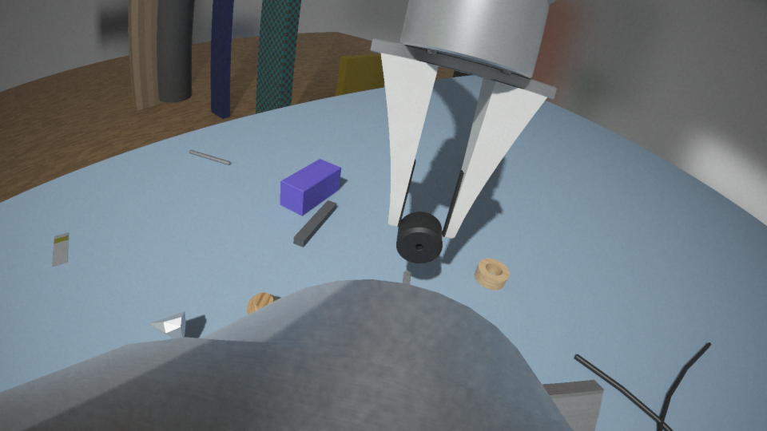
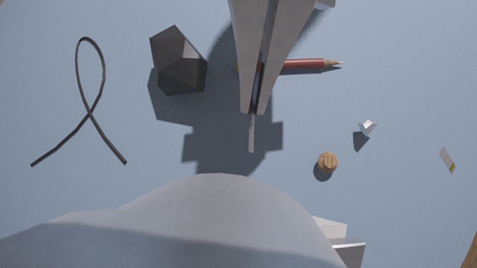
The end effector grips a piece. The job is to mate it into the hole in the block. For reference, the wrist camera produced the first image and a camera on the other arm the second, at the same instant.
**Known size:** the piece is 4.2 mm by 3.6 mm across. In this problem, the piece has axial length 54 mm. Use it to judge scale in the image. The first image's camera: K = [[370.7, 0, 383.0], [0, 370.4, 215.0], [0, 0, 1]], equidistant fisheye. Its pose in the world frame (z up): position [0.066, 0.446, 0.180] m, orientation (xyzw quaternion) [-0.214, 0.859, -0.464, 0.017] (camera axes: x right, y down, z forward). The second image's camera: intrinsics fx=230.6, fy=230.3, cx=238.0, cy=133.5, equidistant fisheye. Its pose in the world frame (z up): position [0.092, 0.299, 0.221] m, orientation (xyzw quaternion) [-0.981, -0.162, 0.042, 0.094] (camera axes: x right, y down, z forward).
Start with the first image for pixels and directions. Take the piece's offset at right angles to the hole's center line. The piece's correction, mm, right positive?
5.0 mm
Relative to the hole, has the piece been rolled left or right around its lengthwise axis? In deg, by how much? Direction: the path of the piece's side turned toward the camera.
Hard to tell from this view: probably between 42.0 degrees left and 5.0 degrees left. I'd look again from closer, or from another side.
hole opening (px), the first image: (419, 247)
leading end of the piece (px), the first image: (407, 273)
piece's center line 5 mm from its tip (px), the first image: (406, 280)
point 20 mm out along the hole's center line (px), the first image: (417, 273)
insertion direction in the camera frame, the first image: [0.10, -0.56, 0.82]
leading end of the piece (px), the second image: (250, 153)
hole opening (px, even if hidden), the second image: (242, 180)
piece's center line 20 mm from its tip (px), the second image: (251, 125)
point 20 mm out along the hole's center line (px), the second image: (243, 151)
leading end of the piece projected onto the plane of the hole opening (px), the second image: (249, 181)
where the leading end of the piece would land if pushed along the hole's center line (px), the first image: (409, 247)
